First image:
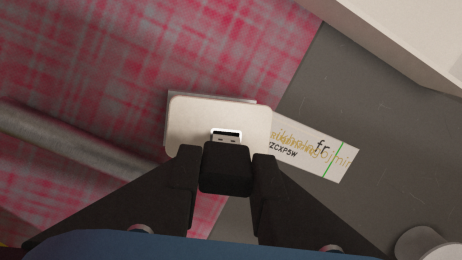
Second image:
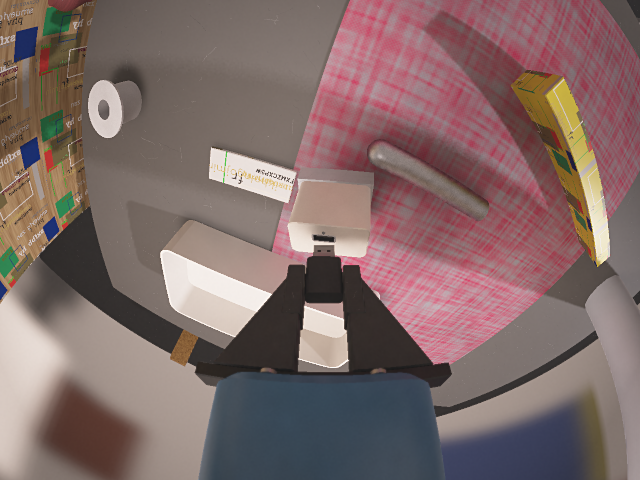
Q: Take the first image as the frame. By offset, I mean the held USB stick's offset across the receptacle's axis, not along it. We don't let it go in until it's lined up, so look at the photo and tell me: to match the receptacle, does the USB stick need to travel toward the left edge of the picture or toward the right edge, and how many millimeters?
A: Toward the right edge, 1.2 mm
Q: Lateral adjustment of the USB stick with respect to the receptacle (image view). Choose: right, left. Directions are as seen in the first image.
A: Right
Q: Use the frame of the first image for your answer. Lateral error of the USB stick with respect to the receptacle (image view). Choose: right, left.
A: Left
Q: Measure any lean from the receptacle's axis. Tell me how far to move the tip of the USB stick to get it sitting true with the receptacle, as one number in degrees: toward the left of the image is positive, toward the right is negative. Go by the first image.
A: 9°
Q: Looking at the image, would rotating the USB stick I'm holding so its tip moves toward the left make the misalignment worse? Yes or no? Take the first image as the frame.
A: No
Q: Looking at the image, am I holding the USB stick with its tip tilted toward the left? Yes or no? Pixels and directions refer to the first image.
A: No
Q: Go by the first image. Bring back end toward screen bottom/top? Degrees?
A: Toward screen top, 14°
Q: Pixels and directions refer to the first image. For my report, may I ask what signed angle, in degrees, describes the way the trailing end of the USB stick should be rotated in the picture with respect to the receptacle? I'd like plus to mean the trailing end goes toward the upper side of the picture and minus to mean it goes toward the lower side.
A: +14°
